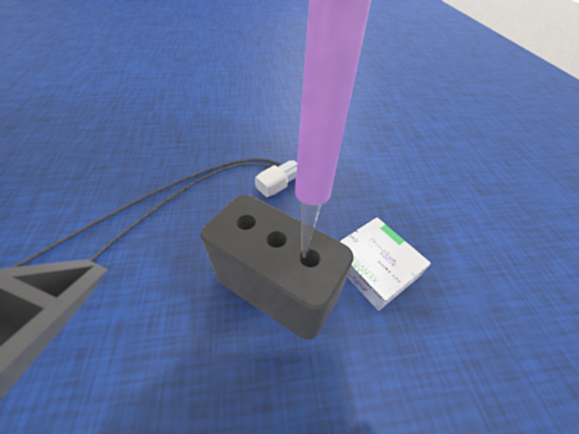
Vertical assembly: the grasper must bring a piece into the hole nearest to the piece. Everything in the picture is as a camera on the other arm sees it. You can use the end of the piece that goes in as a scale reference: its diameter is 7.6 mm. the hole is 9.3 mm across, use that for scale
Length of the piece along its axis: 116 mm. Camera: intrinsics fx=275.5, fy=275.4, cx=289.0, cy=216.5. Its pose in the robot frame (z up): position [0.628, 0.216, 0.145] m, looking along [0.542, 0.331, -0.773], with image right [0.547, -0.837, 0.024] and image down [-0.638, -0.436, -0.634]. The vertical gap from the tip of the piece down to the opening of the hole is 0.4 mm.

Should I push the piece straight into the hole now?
No. Swing the piece's back end 2.4 deg nearer to the camera, pivoting on its lower end. Shift the piece 2.8 mm to the right. Then slide it straight in.

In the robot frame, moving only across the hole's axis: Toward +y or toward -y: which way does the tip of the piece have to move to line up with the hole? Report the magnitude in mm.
-y, 2.6 mm

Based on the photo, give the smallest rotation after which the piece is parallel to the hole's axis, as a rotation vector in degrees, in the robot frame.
[0, -2, 0]

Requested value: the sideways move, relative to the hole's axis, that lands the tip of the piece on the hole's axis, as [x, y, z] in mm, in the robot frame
[0.9, -2.6, 0.0]

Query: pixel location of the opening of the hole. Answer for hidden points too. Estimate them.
(310, 258)

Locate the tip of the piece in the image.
(303, 256)

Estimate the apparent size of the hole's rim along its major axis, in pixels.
22 px

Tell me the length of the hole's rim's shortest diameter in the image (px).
18 px

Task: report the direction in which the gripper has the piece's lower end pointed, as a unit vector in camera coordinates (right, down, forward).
[-0.04, 0.66, 0.75]

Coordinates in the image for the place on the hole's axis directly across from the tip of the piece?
(310, 257)

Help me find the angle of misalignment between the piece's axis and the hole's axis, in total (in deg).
2.4 deg
